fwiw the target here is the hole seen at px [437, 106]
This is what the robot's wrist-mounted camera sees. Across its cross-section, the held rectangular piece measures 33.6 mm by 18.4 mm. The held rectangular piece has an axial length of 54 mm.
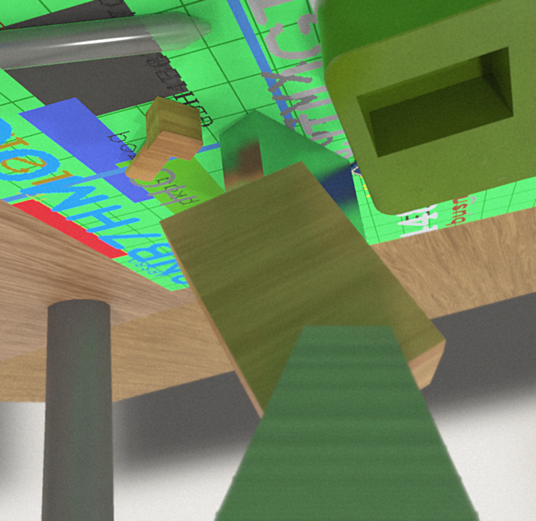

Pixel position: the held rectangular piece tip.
(237, 213)
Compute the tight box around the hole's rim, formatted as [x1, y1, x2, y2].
[355, 46, 513, 157]
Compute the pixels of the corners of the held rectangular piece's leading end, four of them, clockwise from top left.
(163, 218), (294, 163), (298, 208), (182, 261)
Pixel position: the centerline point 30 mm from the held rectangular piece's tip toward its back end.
(302, 310)
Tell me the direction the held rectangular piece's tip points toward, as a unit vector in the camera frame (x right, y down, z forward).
[-0.54, -0.70, 0.47]
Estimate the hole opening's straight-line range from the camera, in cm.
12.9 cm
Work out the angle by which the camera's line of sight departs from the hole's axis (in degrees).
38°
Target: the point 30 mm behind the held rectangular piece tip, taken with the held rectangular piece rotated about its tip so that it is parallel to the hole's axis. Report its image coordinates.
(231, 324)
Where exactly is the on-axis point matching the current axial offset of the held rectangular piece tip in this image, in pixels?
(453, 155)
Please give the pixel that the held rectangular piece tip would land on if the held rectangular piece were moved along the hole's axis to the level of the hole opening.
(240, 163)
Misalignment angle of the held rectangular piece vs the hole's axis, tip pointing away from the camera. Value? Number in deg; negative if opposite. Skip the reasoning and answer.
-7
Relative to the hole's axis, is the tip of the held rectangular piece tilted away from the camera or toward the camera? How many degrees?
Toward, 7°
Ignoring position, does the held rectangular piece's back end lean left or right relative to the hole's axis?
Right
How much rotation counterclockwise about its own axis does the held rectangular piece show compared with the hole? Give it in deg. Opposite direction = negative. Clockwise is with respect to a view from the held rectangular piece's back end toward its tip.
-18
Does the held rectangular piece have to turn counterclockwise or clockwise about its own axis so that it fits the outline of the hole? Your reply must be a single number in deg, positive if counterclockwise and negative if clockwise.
18
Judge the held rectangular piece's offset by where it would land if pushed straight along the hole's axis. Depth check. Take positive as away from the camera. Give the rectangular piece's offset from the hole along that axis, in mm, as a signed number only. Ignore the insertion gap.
+9.9
